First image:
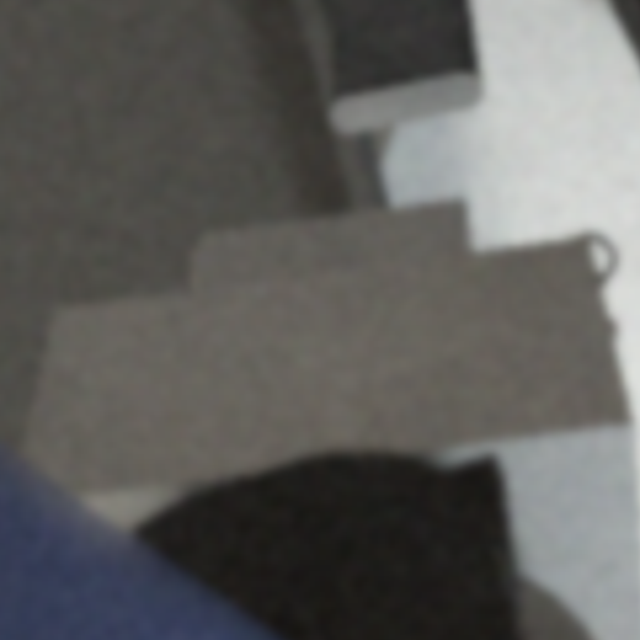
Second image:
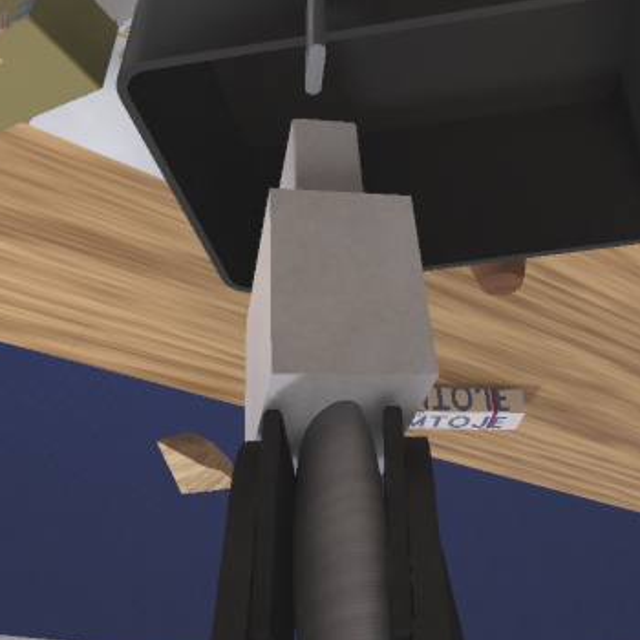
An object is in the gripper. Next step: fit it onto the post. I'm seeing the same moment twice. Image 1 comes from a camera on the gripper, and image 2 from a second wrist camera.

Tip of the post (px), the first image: [407, 103]
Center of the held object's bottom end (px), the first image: [340, 278]
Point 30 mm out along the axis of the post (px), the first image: [420, 284]
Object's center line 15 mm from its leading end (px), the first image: [341, 378]
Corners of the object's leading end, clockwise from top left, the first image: [195, 233], [467, 195], [482, 322], [220, 358]
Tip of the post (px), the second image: [315, 70]
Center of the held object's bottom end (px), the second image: [315, 160]
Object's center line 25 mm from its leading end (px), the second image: [323, 308]
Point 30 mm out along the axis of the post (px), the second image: [314, 202]
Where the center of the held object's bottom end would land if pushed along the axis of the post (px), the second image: [316, 46]
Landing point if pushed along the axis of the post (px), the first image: [339, 121]
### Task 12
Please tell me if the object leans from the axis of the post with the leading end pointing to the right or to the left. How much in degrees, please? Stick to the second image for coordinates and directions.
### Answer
3° left
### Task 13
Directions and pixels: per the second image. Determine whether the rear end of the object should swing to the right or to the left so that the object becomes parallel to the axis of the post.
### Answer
Left
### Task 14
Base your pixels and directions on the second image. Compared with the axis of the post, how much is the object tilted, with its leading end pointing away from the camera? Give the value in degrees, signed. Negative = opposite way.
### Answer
-1
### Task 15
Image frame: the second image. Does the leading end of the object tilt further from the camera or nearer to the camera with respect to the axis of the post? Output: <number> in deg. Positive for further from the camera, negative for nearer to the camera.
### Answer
-1
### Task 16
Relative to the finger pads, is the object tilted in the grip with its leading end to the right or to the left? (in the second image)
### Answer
Left
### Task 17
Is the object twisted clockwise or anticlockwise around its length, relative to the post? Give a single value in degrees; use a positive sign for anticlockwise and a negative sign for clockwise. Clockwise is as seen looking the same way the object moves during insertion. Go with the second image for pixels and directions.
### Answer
-4
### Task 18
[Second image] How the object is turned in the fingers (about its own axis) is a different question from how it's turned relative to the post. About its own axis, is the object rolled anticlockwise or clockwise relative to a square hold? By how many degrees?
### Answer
12° clockwise
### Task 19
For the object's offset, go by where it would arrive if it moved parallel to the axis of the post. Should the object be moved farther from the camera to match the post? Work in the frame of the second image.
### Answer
Yes
